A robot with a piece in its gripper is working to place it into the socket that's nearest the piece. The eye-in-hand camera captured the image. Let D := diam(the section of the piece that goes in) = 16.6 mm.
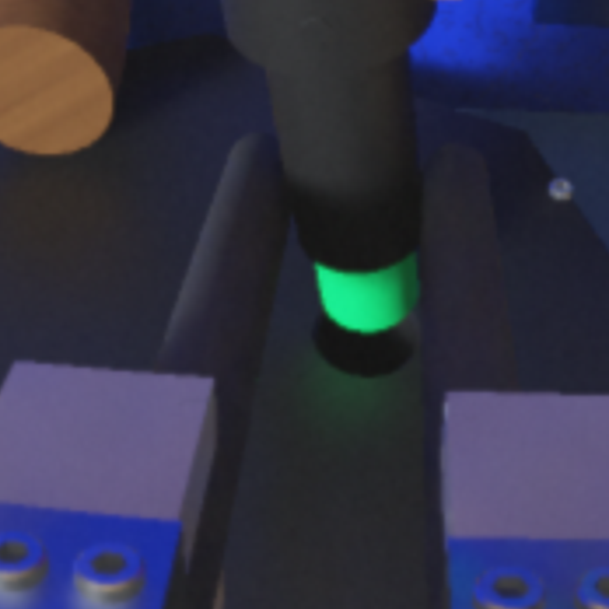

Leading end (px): (370, 295)
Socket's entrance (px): (367, 333)
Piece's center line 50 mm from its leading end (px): (339, 72)
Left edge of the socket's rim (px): (317, 331)
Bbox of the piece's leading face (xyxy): [326, 261, 415, 330]
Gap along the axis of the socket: 6.0 mm
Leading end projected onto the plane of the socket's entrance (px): (370, 316)
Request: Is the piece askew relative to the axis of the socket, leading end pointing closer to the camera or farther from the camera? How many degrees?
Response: 0 deg
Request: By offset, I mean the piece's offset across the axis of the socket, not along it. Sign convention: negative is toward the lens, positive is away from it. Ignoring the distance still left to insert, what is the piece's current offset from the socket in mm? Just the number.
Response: 3.9
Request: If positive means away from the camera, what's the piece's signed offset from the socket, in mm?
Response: +3.9 mm
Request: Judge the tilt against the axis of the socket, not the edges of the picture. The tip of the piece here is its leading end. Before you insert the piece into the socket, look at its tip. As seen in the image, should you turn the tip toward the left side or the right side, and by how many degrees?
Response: The left side, 7 degrees
